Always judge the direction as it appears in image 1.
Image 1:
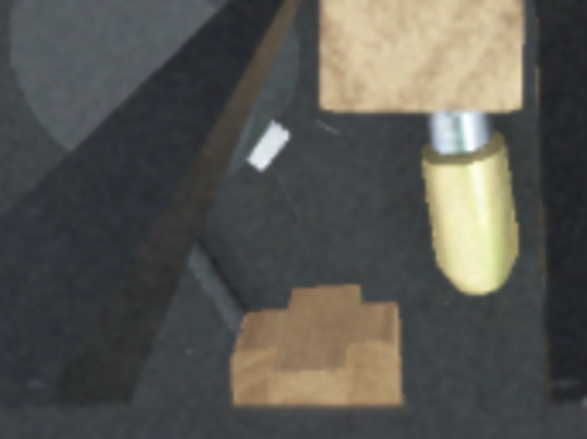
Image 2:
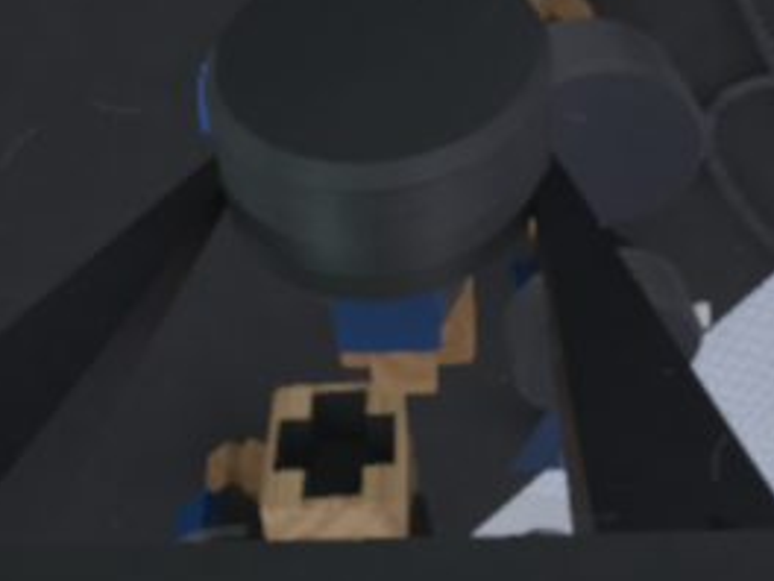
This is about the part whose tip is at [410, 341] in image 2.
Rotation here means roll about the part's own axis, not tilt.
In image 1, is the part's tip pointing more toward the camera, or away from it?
toward
